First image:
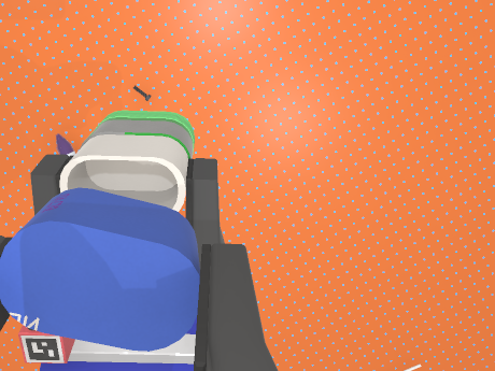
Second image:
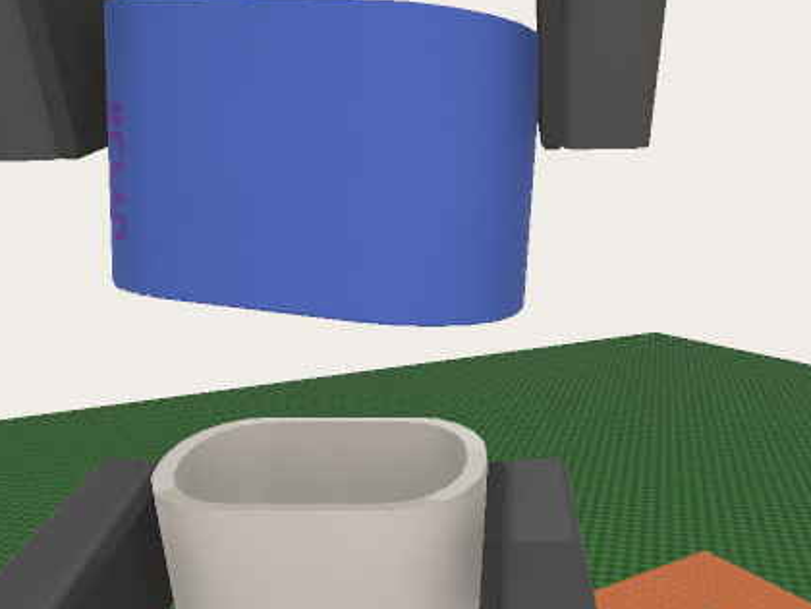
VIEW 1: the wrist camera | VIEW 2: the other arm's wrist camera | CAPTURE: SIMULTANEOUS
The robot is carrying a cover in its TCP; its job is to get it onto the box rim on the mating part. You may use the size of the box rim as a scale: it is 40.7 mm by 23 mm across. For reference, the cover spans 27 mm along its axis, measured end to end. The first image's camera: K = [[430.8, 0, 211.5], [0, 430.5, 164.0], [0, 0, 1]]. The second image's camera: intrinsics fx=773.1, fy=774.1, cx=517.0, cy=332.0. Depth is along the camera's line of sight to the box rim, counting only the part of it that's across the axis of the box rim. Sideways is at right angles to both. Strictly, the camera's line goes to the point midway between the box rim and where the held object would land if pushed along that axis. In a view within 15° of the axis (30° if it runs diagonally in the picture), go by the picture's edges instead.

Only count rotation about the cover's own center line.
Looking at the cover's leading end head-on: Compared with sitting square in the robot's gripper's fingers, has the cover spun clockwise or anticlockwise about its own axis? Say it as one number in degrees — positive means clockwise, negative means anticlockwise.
-13.7
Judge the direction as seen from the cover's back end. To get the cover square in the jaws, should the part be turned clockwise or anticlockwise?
anticlockwise
